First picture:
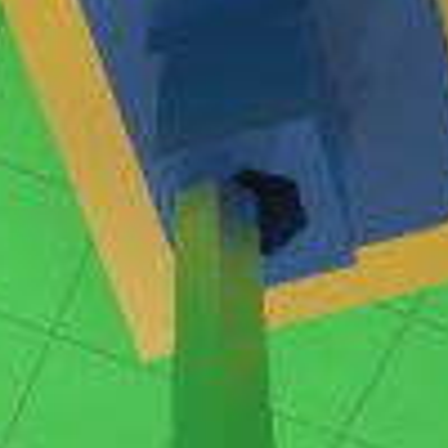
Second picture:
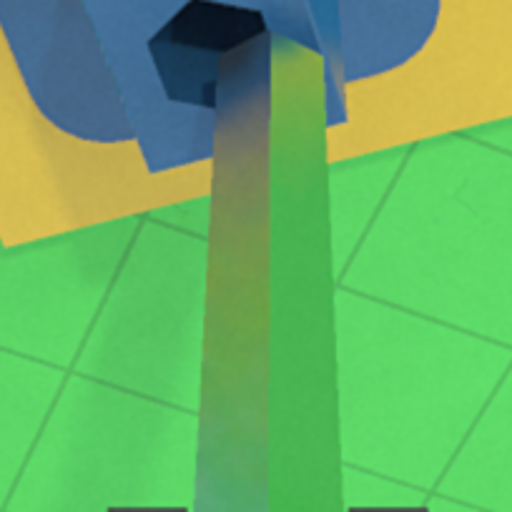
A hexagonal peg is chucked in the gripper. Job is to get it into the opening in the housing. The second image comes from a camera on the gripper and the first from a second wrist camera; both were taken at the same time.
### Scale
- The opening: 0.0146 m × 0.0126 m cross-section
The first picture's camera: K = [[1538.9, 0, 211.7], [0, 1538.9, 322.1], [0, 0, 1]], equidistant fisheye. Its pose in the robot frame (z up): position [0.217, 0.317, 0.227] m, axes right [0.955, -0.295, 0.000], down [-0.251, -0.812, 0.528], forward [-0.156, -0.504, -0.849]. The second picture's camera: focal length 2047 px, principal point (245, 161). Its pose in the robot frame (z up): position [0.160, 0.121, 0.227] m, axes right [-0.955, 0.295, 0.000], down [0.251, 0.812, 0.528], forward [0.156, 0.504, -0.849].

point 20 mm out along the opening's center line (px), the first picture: (262, 286)
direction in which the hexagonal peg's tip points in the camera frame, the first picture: [-0.01, -0.56, 0.83]
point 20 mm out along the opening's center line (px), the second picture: (211, 155)
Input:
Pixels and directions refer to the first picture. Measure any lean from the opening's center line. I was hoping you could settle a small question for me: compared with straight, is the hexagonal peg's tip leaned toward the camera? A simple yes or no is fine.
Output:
Yes
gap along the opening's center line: 3.2 mm
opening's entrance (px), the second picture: (214, 55)
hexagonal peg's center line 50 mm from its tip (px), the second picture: (269, 359)
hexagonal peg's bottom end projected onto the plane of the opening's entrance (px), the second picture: (270, 68)
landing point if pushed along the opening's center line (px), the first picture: (215, 203)
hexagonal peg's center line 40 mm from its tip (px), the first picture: (221, 390)
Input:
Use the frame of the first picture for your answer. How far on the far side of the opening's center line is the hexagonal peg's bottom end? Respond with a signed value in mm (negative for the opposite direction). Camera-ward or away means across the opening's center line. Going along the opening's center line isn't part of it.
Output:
-1.7
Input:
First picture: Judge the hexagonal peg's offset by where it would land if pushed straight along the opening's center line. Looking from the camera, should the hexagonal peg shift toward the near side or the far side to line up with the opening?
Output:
Far side
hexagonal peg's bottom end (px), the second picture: (270, 83)
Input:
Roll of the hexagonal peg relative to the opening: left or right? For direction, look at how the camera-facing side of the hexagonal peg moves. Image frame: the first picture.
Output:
right
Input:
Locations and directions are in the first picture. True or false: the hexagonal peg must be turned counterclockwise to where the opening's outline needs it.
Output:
True
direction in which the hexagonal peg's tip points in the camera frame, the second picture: [0.01, -0.49, 0.87]
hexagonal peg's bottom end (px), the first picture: (215, 214)
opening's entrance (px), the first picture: (258, 213)
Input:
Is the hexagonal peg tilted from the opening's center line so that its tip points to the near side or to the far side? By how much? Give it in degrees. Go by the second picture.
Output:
far side, 2°
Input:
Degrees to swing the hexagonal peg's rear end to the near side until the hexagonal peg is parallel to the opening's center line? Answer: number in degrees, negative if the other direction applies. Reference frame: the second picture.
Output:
-2
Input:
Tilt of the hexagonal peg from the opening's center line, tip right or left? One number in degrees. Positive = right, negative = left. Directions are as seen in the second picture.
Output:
1
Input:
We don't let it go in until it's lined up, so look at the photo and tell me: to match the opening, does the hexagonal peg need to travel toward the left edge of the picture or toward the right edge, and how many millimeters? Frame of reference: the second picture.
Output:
Toward the left edge, 5.9 mm
